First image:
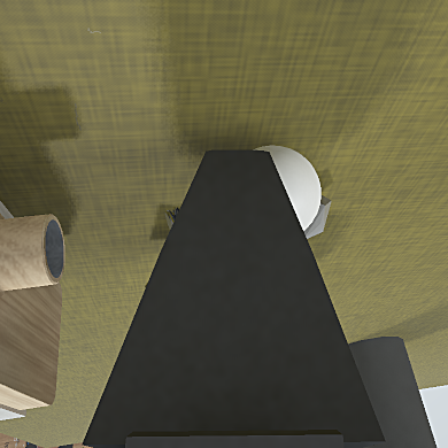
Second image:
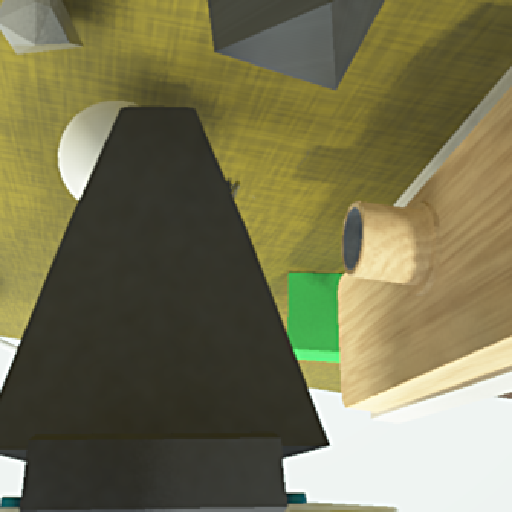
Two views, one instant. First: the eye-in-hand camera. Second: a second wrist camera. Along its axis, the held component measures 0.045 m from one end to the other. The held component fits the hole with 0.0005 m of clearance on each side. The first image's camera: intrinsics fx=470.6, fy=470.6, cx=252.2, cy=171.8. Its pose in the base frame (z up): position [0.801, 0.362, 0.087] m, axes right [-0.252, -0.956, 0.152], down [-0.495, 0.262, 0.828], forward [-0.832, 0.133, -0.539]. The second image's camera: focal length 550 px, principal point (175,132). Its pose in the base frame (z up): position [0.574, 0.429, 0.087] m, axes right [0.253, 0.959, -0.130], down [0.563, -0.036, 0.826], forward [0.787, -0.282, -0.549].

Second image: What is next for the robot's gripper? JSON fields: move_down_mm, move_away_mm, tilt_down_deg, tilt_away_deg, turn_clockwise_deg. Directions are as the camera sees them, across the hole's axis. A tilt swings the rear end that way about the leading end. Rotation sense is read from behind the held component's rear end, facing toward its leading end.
{"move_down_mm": 3.3, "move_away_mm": 2.5, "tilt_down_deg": 17, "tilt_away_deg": -7, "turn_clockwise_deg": 0}
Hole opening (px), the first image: (55,248)
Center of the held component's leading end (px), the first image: (173,234)
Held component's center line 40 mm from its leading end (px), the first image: (299,182)
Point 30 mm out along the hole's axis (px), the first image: (172,234)
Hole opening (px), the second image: (352,238)
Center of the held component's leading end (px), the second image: (229,207)
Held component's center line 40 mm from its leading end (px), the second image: (84,142)
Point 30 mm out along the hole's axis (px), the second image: (227,221)
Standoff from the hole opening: 30.1 mm
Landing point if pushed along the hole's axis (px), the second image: (356,224)
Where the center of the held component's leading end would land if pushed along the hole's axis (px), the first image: (59,247)
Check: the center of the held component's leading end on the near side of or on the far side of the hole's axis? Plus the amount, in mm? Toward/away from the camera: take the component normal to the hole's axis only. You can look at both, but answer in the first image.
Far side, 4.1 mm
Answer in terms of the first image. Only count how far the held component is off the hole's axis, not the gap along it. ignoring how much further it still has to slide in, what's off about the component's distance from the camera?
it's too far
